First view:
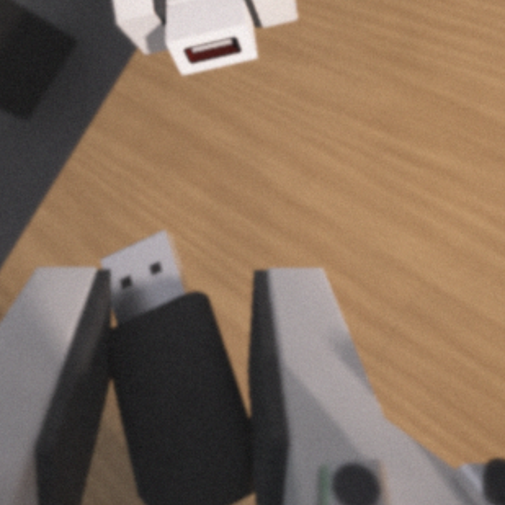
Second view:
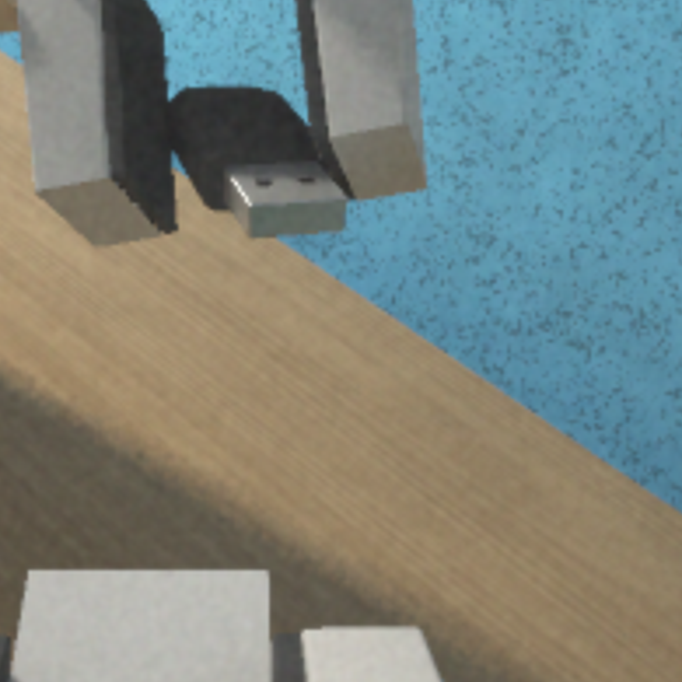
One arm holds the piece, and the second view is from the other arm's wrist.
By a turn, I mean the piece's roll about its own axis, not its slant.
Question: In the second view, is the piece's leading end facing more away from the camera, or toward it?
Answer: Toward
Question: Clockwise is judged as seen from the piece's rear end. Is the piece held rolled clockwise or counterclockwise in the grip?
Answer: Counterclockwise
